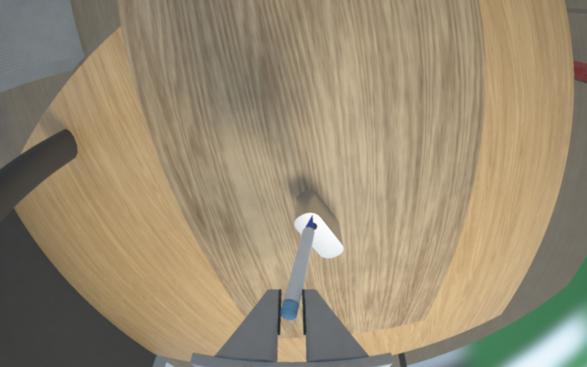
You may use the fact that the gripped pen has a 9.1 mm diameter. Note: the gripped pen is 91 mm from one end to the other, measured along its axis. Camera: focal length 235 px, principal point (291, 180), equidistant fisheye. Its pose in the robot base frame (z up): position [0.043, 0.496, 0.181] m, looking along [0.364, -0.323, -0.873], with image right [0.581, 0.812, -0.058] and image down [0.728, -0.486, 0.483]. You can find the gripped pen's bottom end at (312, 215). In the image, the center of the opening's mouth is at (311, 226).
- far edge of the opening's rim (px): (311, 230)
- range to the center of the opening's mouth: 20.2 cm
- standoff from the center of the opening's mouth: 4.3 mm
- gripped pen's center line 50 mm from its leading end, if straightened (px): (313, 262)
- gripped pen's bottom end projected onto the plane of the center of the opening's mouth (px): (312, 211)

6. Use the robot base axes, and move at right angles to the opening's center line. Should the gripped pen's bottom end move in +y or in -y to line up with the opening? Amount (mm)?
-y, 9.0 mm

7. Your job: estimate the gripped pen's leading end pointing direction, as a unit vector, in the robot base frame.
[0.08, 0.12, -0.99]

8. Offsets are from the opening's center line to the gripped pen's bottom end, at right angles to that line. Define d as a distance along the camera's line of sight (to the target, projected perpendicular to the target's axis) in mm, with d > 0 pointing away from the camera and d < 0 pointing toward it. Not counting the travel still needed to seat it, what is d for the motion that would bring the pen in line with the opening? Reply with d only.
15.7

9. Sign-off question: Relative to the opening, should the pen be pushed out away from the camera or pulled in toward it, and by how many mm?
Out away from the camera, 15.7 mm

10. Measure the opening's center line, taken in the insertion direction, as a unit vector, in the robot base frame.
[0.00, 0.00, -1.00]

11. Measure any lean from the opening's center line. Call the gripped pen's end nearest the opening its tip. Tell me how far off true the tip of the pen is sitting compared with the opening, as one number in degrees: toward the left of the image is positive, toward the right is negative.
-8.4°

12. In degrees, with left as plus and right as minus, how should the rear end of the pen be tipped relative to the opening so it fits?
-8.4°
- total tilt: 8.4°
